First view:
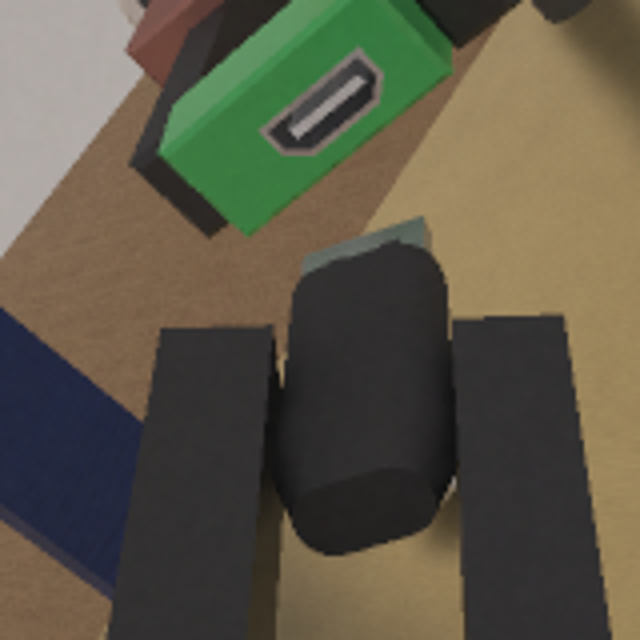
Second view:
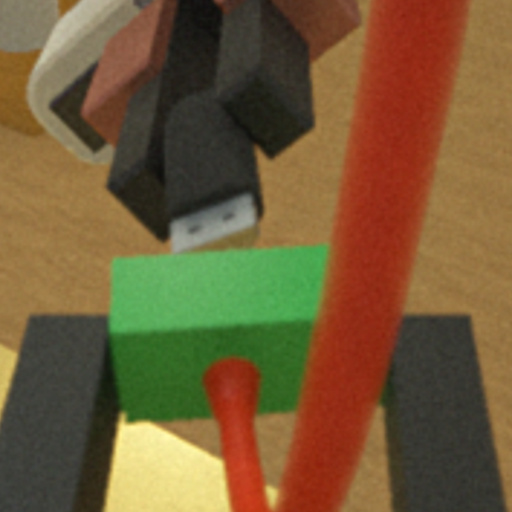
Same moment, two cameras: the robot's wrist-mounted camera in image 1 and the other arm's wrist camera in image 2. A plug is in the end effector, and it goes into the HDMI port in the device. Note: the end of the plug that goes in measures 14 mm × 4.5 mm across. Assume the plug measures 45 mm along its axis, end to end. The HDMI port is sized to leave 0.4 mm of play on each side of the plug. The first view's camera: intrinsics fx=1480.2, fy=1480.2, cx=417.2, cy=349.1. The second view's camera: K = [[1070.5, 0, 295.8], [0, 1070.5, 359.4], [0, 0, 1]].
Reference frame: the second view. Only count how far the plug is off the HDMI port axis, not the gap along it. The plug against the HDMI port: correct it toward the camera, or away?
toward the camera
